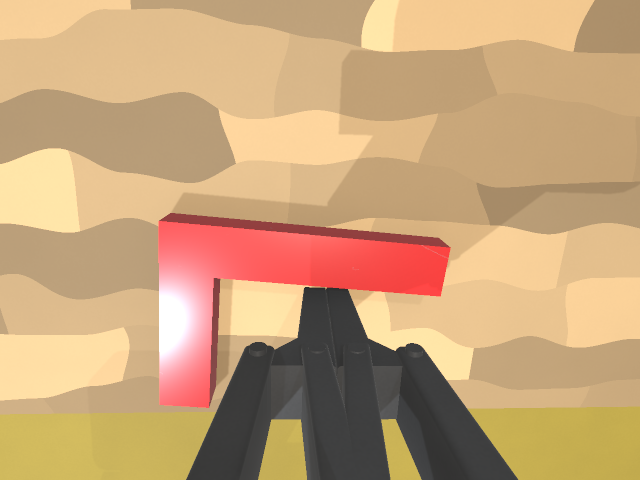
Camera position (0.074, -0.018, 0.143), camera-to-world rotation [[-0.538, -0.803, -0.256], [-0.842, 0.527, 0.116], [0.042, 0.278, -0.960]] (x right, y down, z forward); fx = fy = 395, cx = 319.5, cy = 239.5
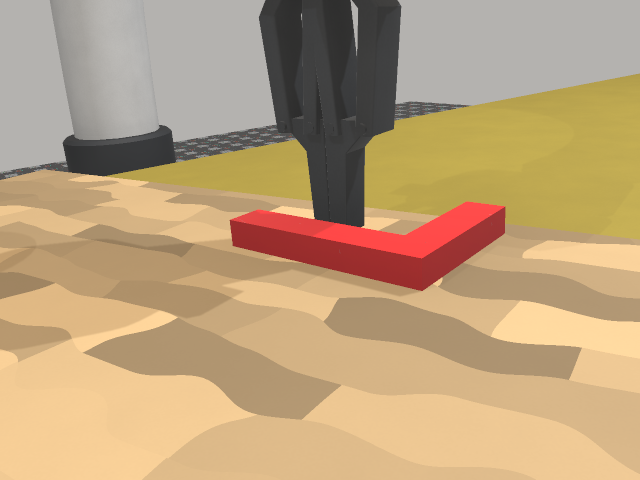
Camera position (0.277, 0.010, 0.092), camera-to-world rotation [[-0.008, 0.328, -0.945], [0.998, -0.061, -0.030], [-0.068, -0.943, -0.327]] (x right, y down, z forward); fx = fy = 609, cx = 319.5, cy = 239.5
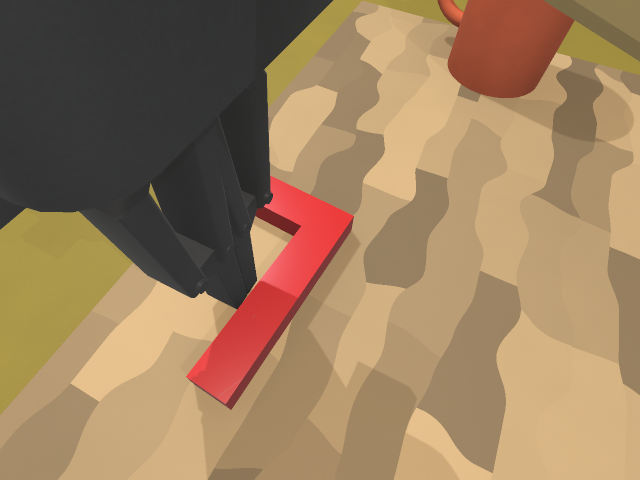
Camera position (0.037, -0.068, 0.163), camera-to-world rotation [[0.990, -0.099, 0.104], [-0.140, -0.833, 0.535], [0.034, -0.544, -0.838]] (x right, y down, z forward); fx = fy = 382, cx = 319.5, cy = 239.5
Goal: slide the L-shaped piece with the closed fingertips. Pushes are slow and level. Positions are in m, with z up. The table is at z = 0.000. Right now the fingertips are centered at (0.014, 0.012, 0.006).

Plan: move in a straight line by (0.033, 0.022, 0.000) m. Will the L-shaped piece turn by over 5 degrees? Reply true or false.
false

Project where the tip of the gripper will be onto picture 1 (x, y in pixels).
(224, 269)

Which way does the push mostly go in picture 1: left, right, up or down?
left

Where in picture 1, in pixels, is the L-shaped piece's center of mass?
(263, 283)

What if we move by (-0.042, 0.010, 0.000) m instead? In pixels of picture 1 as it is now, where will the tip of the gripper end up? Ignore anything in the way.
(360, 397)
